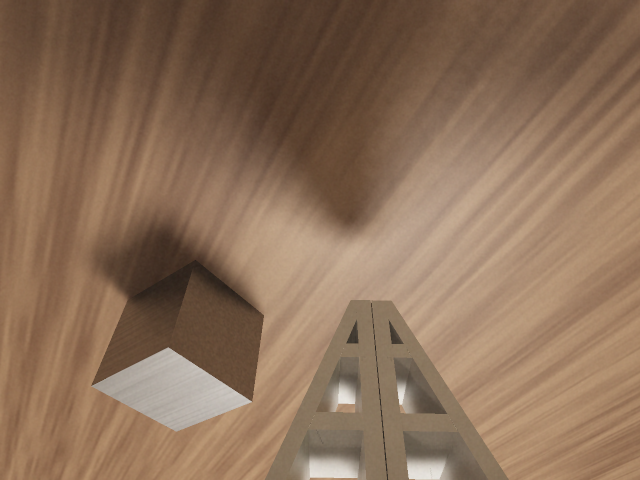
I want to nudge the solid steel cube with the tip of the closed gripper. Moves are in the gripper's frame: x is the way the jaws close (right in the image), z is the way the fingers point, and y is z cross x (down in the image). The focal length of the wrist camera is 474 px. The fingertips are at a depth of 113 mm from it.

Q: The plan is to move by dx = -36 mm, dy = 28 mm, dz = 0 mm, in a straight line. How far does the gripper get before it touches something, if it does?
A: About 30 mm

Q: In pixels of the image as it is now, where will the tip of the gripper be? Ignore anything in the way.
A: [231, 385]
